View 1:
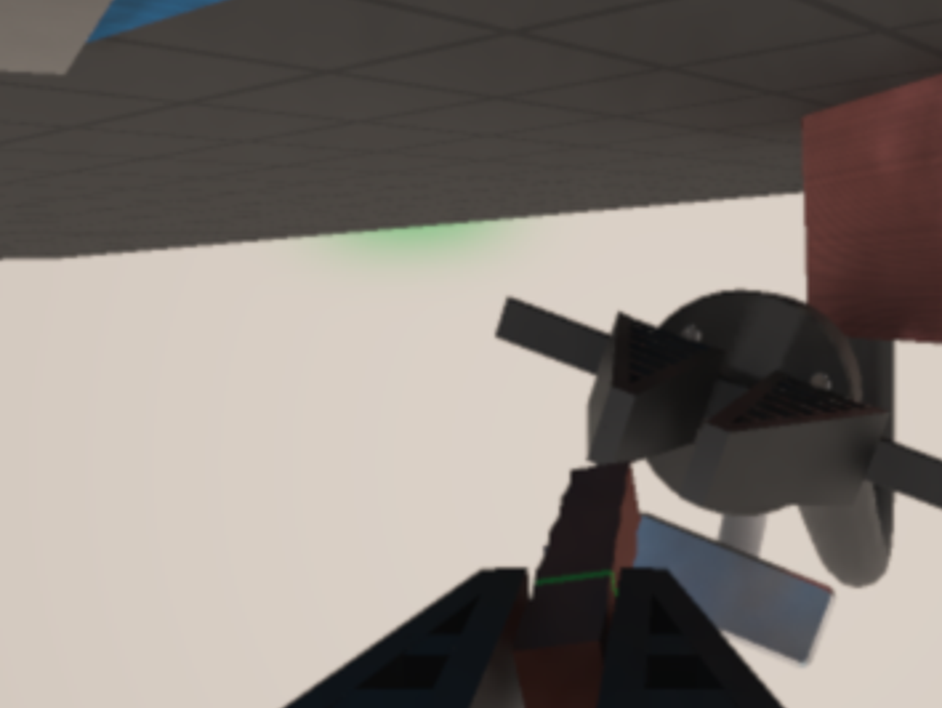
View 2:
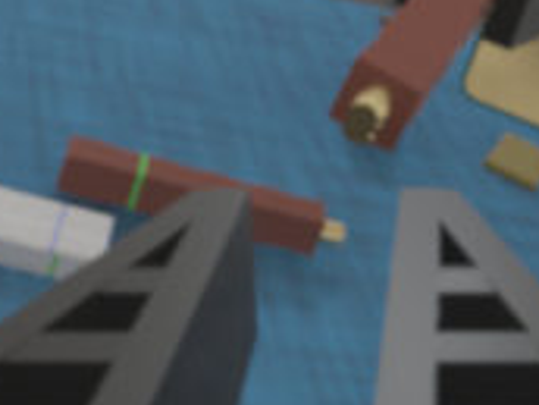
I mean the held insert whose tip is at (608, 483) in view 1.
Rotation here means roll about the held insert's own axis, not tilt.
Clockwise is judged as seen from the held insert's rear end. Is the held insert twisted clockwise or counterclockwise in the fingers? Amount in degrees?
8° counterclockwise
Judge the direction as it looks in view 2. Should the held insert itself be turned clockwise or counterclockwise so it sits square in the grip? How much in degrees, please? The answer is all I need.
8° counterclockwise
